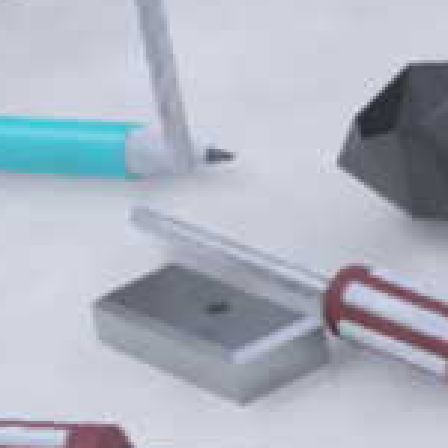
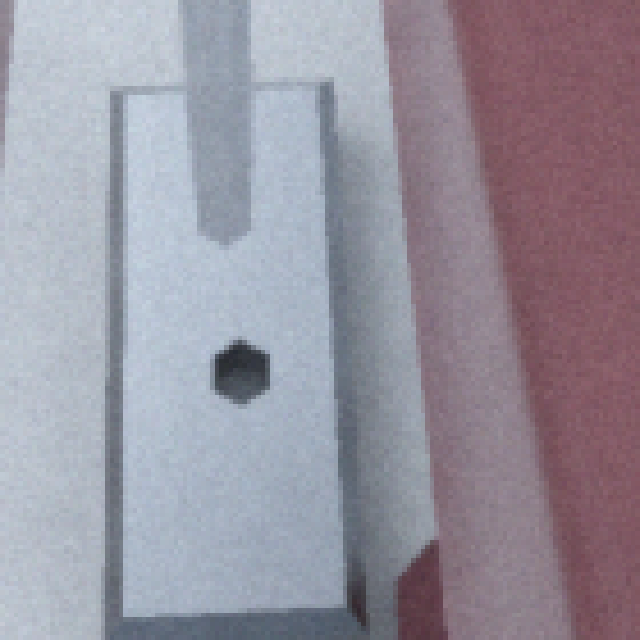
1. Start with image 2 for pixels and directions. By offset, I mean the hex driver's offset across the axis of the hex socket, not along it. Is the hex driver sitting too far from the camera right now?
Yes
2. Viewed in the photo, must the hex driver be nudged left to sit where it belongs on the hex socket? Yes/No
No
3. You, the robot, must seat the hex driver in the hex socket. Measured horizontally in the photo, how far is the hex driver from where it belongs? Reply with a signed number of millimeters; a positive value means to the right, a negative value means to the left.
-0.7 mm
